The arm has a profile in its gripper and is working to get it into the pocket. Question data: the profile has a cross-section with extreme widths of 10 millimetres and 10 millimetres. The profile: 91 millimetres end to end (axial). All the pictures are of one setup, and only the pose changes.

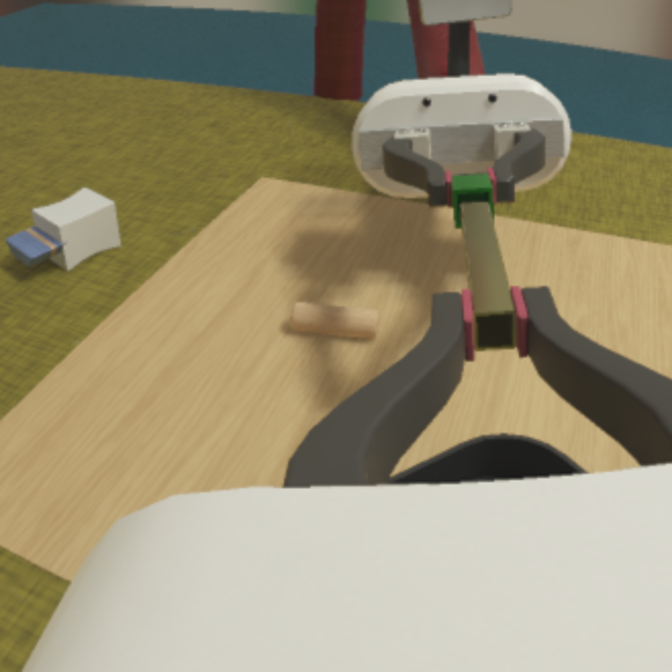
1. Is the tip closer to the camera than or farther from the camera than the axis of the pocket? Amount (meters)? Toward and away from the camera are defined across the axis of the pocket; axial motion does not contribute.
0.0000 m

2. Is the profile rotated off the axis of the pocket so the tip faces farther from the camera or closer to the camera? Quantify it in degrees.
0.0°

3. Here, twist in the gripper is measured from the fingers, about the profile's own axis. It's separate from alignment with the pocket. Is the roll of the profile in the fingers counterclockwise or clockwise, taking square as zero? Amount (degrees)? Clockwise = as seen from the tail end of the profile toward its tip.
0.0°

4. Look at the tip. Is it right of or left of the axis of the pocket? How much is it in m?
0.0000 m

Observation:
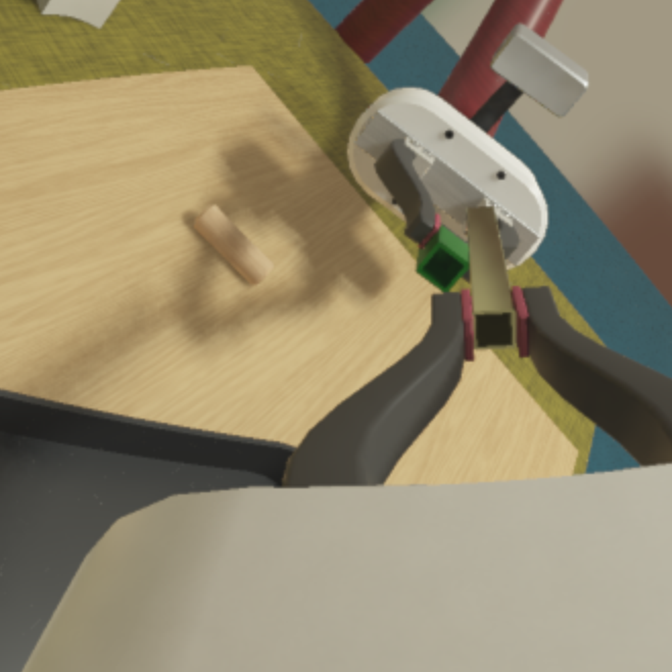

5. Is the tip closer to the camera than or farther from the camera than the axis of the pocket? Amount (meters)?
Closer, 0.0175 m

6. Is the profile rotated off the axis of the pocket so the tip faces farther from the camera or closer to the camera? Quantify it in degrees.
0.0°

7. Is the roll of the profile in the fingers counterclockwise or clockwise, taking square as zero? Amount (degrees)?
0.0°

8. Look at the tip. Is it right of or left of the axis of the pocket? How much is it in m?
Right, 0.0140 m

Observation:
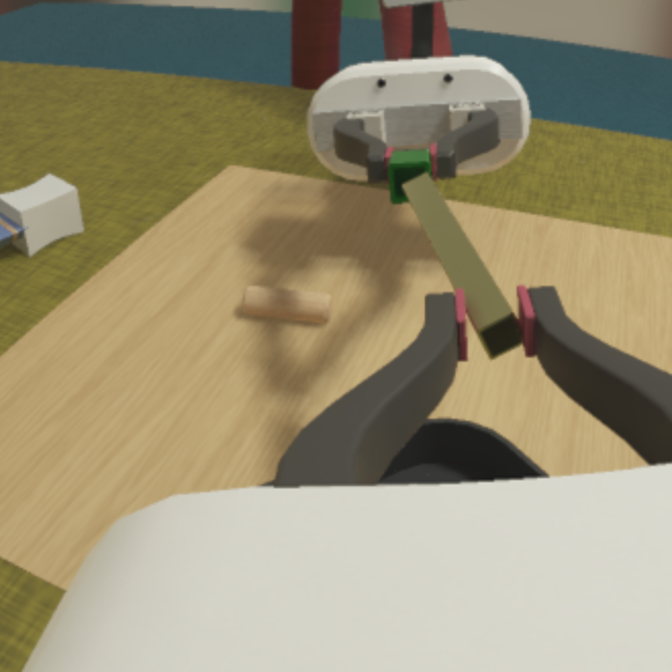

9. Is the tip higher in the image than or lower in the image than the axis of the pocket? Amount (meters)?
Lower, 0.0007 m

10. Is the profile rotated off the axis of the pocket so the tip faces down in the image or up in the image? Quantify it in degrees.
Up, 7.3°

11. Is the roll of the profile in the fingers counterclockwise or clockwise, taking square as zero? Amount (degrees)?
Counterclockwise, 20.4°

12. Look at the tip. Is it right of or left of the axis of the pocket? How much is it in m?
Right, 0.0038 m

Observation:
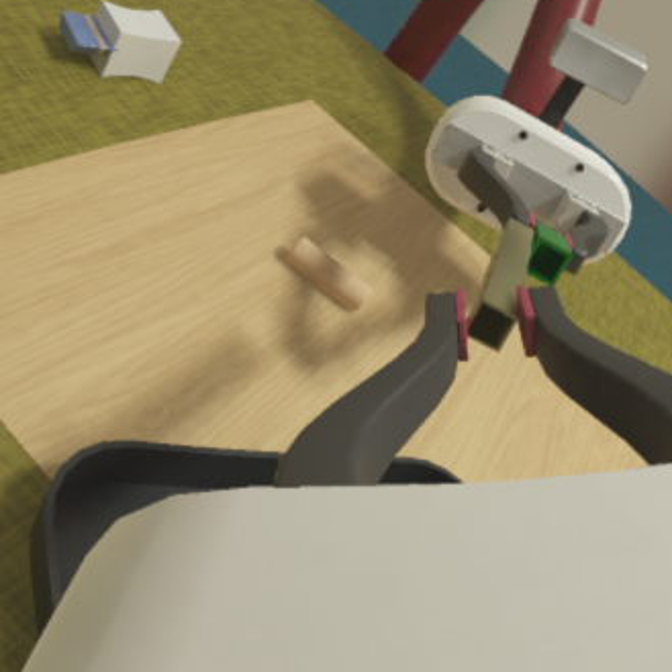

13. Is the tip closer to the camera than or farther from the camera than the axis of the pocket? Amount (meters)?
Closer, 0.0135 m

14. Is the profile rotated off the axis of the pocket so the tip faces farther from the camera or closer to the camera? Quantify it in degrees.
Farther, 4.3°

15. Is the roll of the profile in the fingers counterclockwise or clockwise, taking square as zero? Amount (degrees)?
Clockwise, 30.1°

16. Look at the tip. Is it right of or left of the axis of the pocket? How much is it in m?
Left, 0.0091 m

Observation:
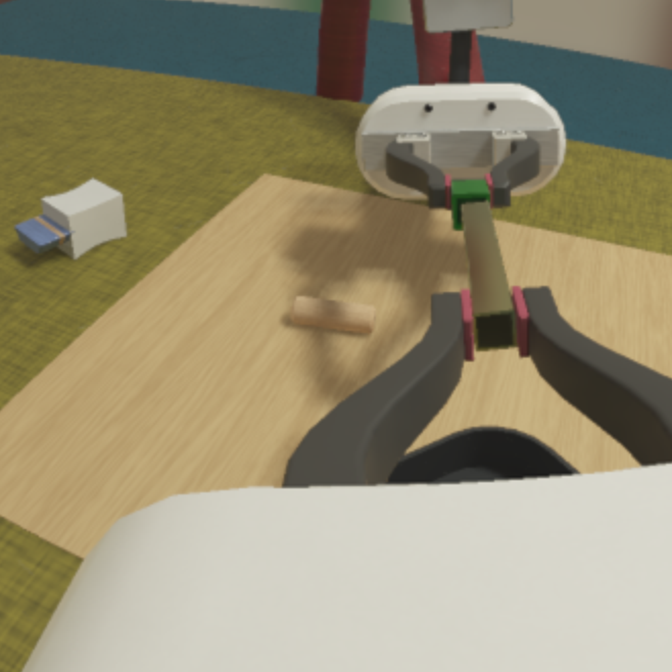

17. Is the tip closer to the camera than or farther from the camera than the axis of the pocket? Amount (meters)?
Closer, 0.0055 m

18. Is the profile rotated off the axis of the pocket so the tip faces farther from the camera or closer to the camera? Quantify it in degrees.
0.0°

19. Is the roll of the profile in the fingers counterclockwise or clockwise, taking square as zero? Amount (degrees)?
Counterclockwise, 2.6°

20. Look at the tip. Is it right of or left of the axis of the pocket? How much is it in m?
Right, 0.0014 m

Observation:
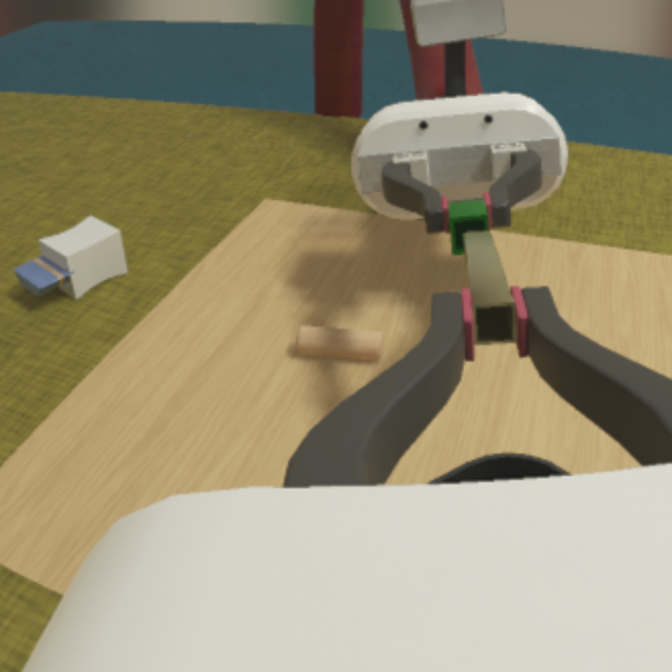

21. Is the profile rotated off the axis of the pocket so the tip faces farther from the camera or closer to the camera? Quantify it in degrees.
Farther, 7.4°

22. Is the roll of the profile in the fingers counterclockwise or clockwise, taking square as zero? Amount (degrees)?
0.0°

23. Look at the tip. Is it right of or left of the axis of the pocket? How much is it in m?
Right, 0.0020 m
